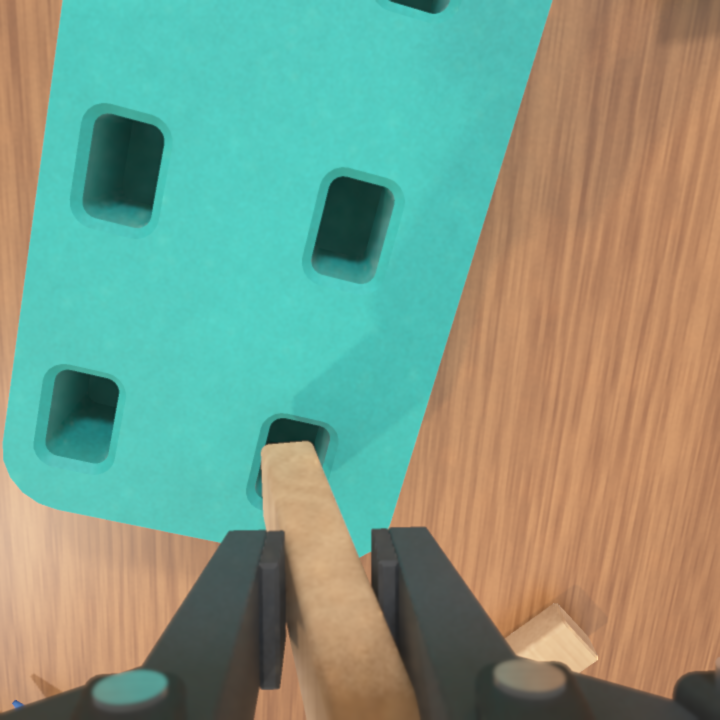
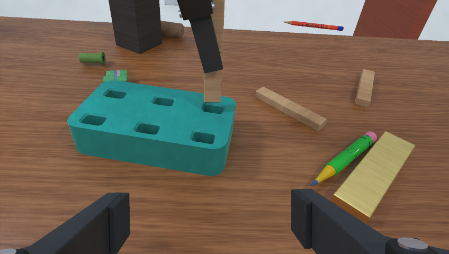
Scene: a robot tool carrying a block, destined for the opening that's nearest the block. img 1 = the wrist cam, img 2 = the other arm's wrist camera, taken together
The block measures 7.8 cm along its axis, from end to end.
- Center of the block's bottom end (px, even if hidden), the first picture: (287, 480)
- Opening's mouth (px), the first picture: (291, 466)
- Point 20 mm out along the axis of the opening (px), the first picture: (287, 524)
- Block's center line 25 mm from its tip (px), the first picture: (311, 559)
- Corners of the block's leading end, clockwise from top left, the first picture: (264, 446), (309, 442), (310, 513), (266, 517)
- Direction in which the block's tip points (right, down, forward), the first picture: [-0.22, -0.29, 0.93]
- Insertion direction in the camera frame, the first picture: [-0.05, -0.31, 0.95]
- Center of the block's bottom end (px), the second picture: (212, 100)
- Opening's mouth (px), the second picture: (213, 108)
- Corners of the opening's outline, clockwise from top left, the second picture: (205, 103), (223, 105), (221, 113), (202, 110)
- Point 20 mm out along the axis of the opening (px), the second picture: (214, 87)
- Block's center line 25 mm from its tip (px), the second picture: (212, 71)
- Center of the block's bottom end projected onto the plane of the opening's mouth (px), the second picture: (211, 108)
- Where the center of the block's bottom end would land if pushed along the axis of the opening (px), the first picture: (289, 460)
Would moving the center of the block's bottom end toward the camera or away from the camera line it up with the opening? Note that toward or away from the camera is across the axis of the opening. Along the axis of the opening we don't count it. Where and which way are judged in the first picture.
Away
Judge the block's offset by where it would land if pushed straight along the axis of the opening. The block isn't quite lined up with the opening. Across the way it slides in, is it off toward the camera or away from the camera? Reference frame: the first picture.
toward
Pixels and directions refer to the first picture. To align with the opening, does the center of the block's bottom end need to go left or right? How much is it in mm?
Right, 0.5 mm
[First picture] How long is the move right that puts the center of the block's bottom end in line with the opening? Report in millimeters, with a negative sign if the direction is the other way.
0.5
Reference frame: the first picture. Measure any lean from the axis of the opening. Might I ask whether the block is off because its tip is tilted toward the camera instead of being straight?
No
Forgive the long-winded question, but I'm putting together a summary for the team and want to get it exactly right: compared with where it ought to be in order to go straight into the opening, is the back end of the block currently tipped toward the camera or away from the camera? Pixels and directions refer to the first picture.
Toward
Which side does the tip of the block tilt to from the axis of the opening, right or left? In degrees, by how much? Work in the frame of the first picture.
Left, 10 deg
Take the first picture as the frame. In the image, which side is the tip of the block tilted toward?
Left
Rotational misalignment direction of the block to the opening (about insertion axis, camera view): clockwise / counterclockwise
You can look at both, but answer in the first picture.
counterclockwise
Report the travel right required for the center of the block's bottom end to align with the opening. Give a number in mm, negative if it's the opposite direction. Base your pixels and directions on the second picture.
1.2
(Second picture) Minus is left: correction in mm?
1.2 mm
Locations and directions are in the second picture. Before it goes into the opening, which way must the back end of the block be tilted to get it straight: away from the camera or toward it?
The back end must be tilted 10° toward the camera.
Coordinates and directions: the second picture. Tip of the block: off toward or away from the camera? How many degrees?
Toward, 10°
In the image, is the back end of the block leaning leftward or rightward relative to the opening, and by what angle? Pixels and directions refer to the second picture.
Leftward, 2°
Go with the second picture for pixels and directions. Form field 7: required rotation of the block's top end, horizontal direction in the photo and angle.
Right, 2°
